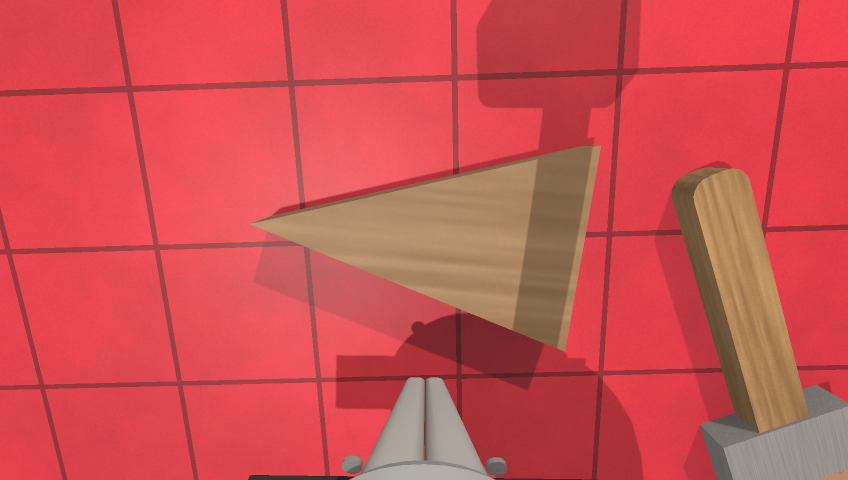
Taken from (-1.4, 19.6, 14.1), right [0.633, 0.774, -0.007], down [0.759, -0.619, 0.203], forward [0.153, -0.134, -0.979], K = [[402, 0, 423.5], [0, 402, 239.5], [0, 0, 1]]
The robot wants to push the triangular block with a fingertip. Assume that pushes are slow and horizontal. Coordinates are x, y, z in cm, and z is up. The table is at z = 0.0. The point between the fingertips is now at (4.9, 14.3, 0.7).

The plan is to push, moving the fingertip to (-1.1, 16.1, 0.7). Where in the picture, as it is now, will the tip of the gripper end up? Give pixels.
(353, 228)

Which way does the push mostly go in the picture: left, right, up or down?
up

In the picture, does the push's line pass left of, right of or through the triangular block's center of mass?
Left of it

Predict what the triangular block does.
It slides, and turns clockwise by about 15° (seen from above).
